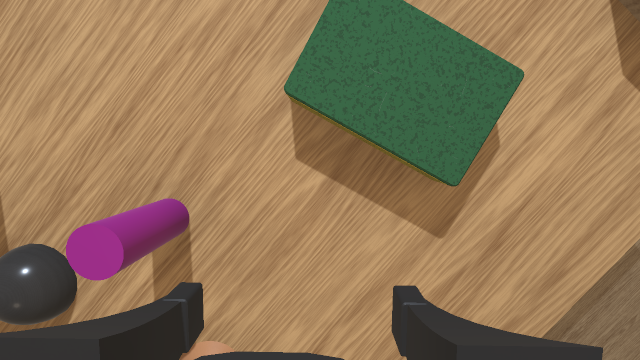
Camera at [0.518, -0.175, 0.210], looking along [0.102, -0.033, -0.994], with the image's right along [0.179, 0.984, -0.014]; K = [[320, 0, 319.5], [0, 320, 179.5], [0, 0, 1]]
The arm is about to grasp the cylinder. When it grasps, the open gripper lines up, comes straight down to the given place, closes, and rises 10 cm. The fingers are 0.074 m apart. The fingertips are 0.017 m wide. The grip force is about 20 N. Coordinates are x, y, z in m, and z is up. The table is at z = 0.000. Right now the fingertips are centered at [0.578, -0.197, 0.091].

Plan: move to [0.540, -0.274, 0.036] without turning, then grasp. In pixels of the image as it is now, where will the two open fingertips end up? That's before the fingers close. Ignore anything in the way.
[91, 215] and [223, 217]

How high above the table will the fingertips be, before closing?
0.036 m

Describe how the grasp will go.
It's held firmly, and lifts cleanly.

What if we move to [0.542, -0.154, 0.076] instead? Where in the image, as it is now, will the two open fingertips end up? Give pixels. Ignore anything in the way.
[297, 193] and [472, 195]

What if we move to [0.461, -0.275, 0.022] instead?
[74, 78] and [201, 79]

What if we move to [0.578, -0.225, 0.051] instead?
[180, 276] and [322, 278]

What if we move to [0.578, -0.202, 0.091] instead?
[192, 308] and [380, 311]

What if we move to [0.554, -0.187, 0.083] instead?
[221, 236] and [403, 239]

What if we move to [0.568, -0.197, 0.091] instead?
[197, 280] and [387, 283]
